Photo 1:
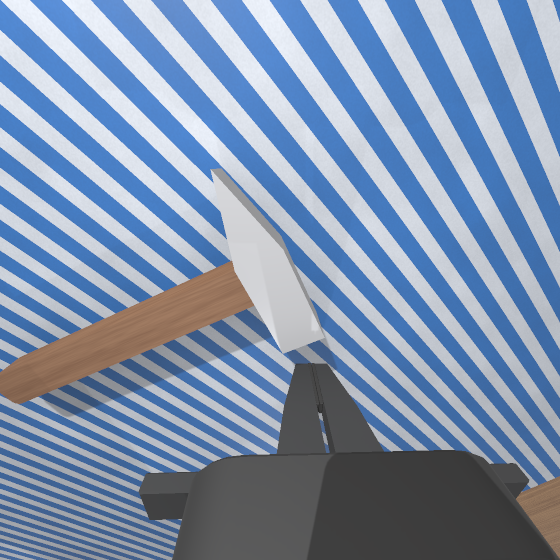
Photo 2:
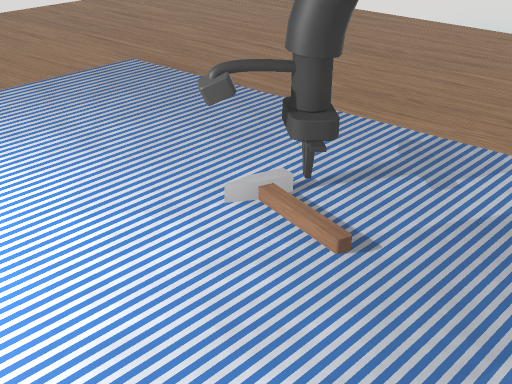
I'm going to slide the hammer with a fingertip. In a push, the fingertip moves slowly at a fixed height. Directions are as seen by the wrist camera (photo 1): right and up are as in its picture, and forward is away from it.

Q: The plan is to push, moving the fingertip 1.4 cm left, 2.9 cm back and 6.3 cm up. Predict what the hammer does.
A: It slides, and turns counterclockwise by about 25° (seen from above).

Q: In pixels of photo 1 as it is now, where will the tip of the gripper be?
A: (287, 251)

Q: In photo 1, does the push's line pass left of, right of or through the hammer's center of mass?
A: Right of it

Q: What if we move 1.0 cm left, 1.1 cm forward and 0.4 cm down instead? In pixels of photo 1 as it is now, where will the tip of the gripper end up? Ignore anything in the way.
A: (291, 367)

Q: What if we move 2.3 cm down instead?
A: (310, 406)

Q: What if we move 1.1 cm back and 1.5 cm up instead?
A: (313, 345)

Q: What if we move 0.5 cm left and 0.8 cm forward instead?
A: (300, 362)

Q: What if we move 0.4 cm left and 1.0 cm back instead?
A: (306, 373)
